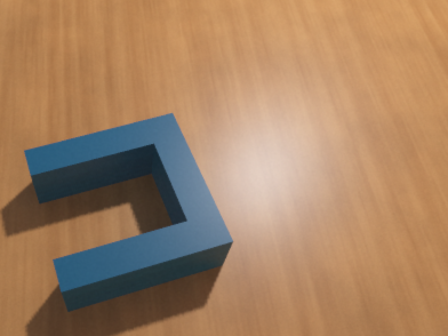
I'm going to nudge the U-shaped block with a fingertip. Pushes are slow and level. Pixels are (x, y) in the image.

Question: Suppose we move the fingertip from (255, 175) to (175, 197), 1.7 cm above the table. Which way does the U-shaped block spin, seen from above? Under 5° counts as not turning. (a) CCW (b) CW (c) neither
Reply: c
